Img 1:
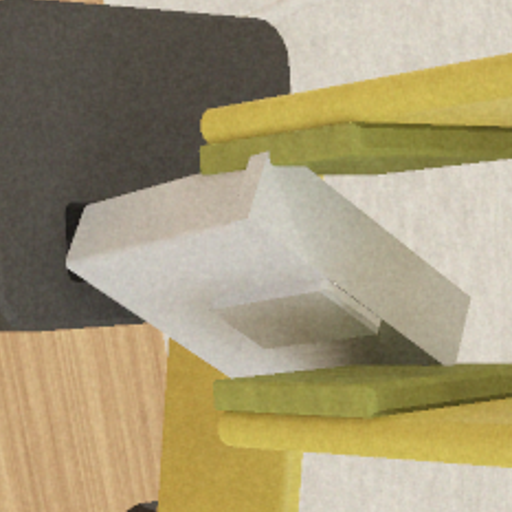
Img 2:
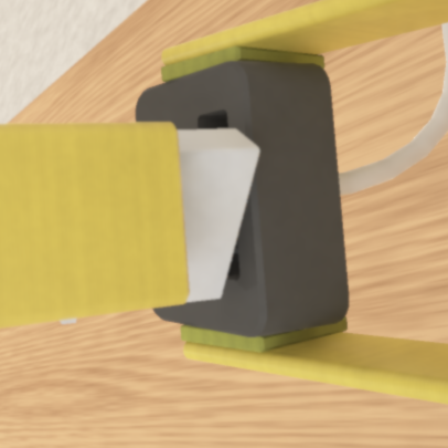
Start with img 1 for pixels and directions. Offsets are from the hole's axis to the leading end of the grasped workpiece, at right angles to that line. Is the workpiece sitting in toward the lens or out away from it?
in

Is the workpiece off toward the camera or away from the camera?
toward the camera

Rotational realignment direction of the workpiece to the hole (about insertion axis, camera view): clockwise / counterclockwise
counterclockwise

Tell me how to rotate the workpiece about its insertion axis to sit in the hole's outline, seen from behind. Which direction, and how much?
Counterclockwise, 31.6 degrees

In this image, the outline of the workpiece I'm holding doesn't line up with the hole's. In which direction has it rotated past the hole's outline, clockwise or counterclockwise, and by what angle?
Clockwise, 31.6°.

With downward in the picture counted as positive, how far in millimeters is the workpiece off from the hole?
+5.6 mm

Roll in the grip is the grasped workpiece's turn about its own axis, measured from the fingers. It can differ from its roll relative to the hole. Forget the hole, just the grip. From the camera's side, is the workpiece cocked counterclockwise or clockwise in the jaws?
clockwise

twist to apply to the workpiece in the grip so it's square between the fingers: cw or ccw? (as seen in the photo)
ccw

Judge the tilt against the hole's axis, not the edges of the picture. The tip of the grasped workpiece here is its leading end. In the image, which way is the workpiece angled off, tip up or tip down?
Tip down

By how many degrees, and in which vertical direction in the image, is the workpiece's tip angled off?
5.7° down
